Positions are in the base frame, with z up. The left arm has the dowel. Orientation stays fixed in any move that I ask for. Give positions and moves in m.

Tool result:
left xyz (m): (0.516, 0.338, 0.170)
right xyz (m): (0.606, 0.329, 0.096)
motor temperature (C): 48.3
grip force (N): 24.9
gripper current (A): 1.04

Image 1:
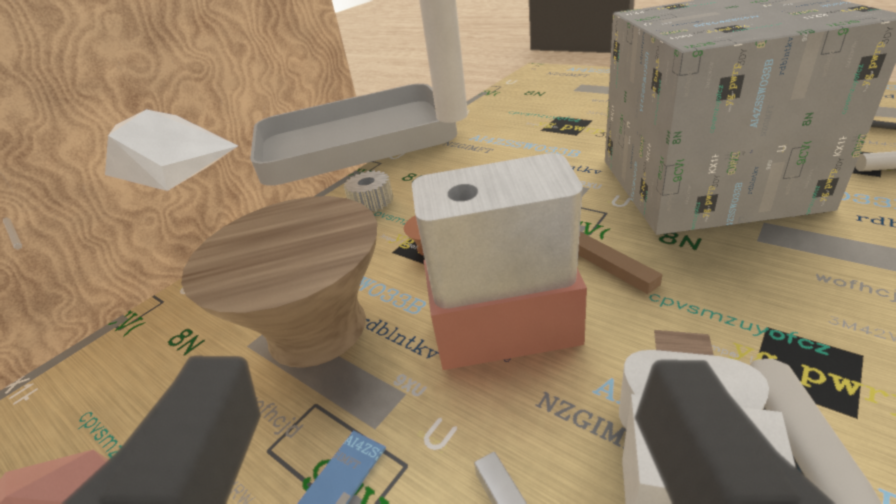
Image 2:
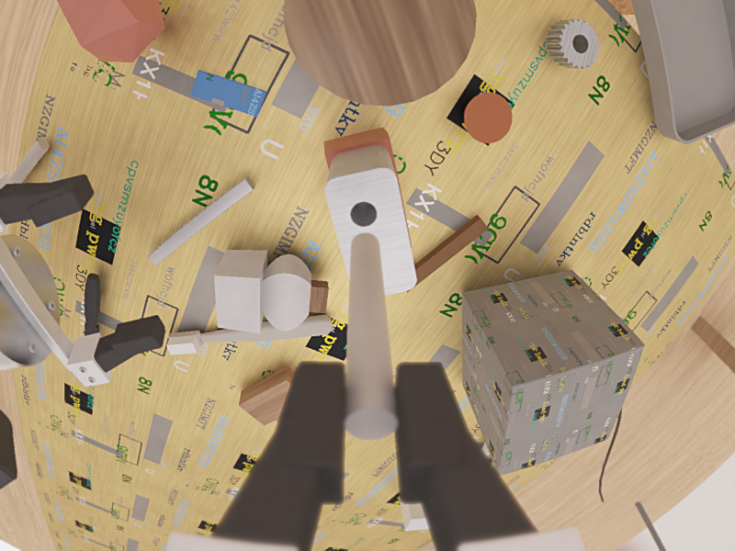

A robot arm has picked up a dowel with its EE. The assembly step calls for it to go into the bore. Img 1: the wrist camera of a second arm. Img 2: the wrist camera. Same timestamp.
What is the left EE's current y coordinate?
0.338
